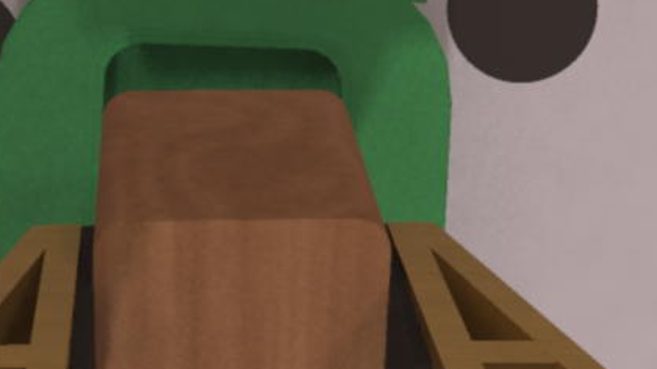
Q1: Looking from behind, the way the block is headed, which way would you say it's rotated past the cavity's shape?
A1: Counterclockwise.
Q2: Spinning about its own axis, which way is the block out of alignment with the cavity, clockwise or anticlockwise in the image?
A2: It's out anticlockwise.
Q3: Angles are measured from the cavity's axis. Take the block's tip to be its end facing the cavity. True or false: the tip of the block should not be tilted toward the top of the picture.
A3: True
